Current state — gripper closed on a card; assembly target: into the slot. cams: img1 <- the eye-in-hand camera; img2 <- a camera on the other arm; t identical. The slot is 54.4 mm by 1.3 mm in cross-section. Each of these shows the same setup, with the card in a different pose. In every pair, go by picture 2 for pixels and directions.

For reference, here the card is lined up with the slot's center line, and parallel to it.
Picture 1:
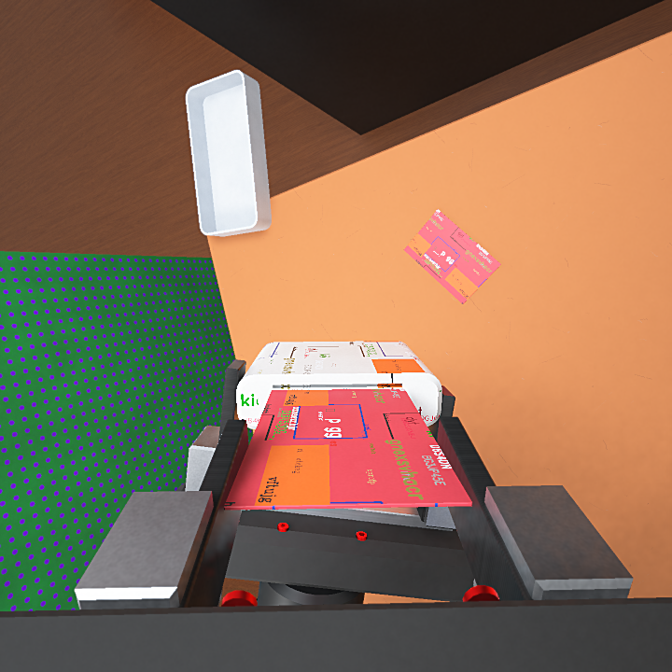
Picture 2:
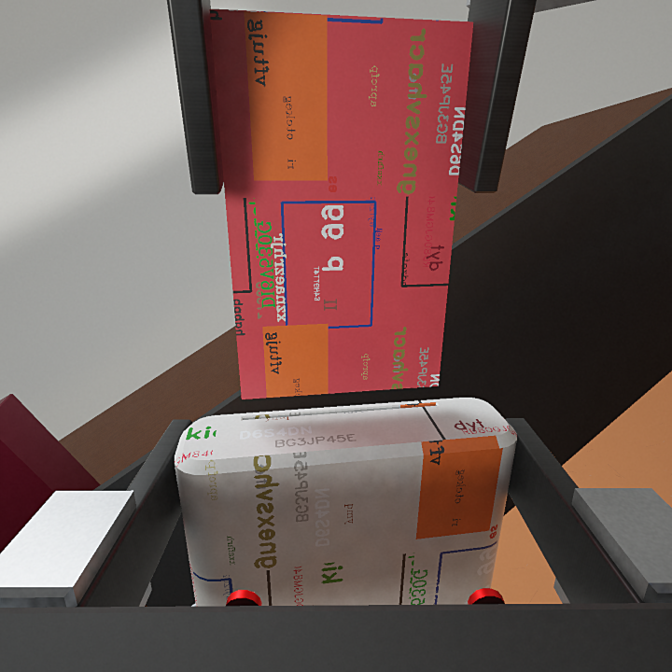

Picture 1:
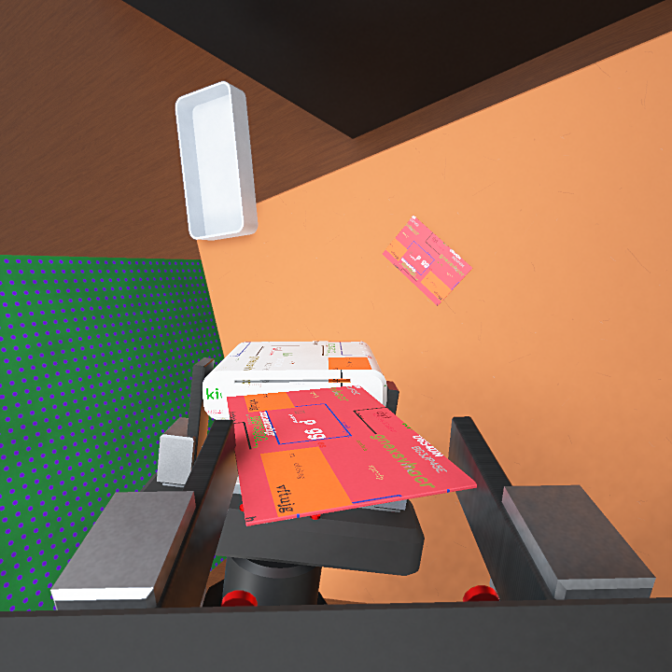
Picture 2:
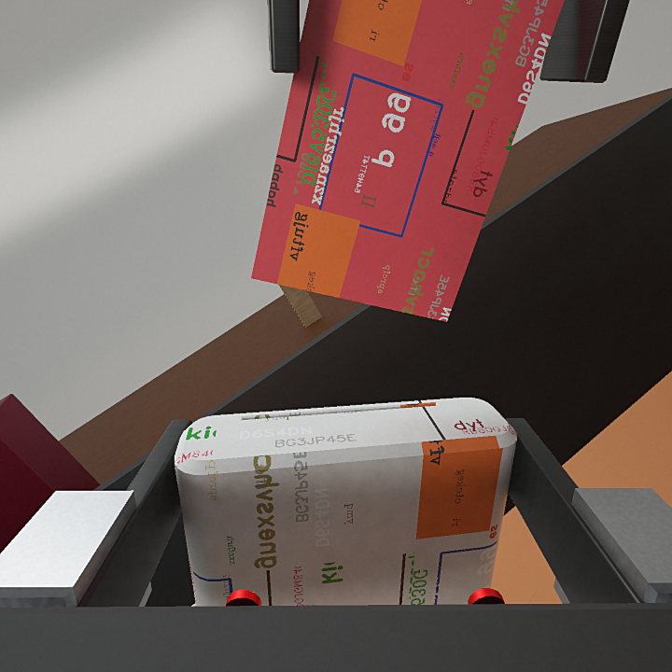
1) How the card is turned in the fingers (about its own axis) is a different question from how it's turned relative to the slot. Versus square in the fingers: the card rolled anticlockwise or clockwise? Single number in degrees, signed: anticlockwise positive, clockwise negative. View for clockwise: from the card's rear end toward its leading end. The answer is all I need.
0

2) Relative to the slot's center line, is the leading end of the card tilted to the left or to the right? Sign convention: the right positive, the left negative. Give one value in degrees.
-15

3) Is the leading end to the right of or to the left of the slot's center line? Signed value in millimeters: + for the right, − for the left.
3

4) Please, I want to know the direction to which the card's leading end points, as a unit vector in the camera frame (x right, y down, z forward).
[-0.26, 0.91, 0.32]

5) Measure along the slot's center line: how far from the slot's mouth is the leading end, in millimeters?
30 mm

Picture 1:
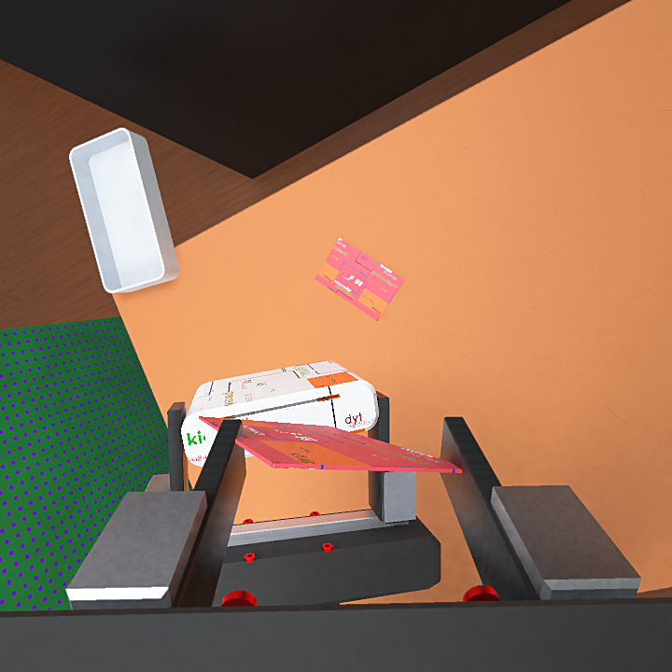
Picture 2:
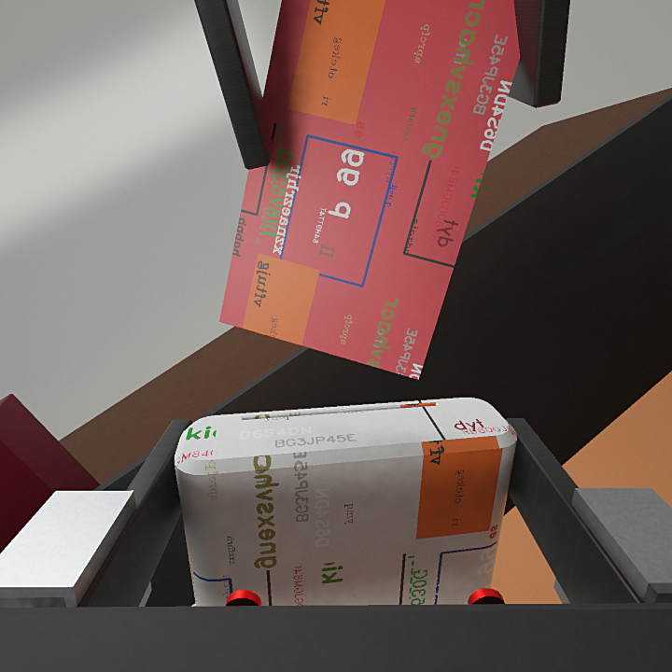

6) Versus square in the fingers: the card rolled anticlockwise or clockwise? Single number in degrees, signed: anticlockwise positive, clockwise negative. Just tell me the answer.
-8

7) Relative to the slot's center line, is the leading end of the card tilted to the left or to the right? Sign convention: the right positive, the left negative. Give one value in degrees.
-14

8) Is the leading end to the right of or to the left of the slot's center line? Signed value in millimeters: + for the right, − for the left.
-7

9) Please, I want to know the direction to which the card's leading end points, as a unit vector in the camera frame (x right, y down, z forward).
[-0.25, 0.94, 0.24]

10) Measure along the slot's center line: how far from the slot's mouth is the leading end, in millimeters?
19 mm
